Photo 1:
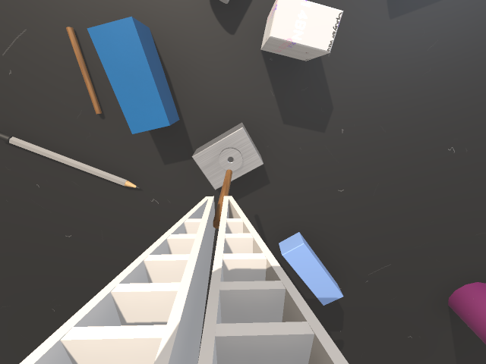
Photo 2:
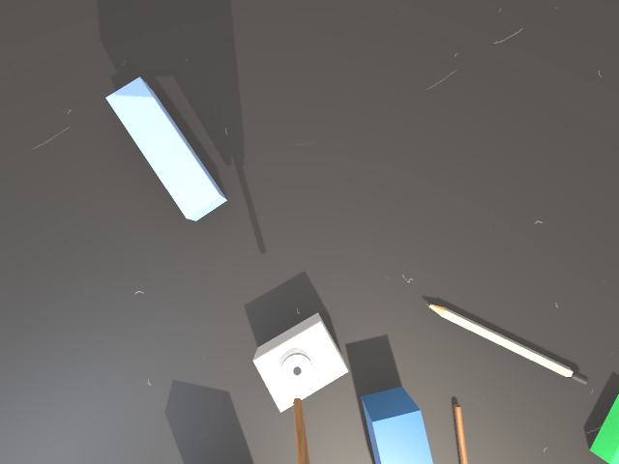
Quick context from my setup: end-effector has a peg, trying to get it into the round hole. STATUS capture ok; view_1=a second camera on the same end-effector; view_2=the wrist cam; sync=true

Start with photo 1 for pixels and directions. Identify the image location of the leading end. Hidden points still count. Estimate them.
(229, 172)
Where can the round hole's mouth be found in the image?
(230, 159)
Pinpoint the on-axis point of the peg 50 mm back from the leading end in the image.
(220, 210)
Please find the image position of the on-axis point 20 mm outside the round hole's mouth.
(230, 168)
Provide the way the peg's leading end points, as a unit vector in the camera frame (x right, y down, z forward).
[0.02, -0.41, 0.91]
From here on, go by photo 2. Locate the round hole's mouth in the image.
(297, 371)
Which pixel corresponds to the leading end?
(297, 402)
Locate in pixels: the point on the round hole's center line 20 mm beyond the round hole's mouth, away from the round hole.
(297, 386)
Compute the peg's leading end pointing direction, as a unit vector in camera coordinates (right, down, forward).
[-0.08, 0.08, 0.99]
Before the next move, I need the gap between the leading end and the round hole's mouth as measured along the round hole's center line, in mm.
32.6 mm
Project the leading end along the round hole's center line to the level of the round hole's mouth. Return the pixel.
(297, 374)
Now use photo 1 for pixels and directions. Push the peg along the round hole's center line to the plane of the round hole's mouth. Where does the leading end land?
(230, 157)
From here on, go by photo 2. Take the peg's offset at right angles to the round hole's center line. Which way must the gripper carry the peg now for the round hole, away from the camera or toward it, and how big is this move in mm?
Toward the camera, 1.7 mm.
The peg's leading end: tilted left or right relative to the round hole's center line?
left
